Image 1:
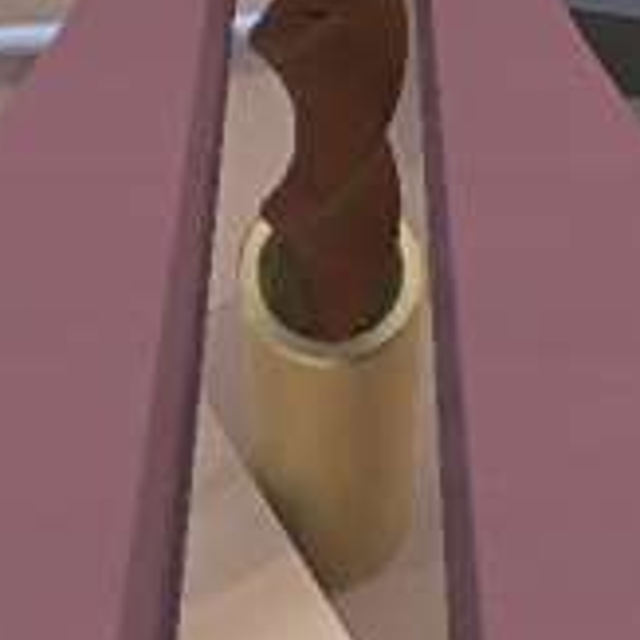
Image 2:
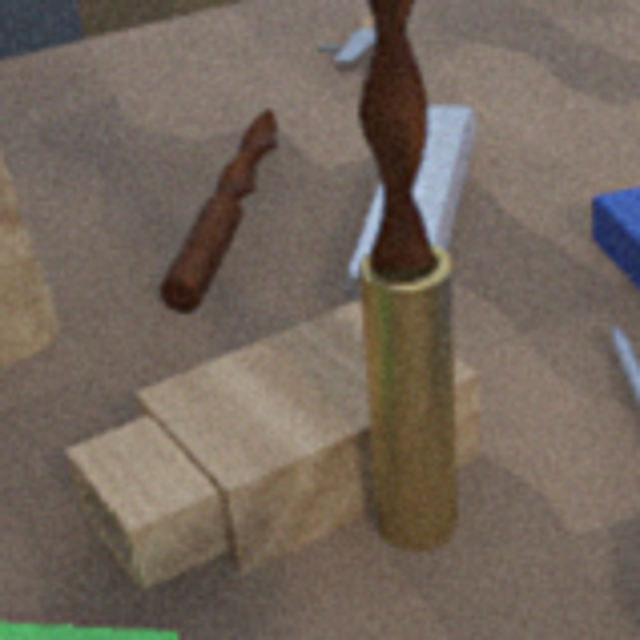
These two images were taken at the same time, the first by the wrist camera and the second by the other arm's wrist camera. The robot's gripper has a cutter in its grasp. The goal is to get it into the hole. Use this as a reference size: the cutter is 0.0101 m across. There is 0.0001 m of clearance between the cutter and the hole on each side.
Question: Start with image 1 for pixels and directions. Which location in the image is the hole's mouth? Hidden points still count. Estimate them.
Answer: (330, 270)
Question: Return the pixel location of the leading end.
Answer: (331, 278)
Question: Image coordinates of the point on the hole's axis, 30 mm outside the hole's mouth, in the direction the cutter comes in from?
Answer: (328, 83)
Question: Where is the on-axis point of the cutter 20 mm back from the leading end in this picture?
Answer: (329, 159)
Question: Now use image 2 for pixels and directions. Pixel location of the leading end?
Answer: (400, 261)
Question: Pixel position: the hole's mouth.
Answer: (405, 262)
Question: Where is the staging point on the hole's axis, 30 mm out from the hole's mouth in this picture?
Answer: (396, 77)
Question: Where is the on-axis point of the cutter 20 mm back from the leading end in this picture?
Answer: (395, 141)
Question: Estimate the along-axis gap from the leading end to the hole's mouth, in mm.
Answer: 0.2
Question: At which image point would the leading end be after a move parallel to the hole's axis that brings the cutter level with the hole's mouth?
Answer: (400, 262)
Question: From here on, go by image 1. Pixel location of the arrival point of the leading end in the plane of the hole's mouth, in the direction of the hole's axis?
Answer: (331, 278)
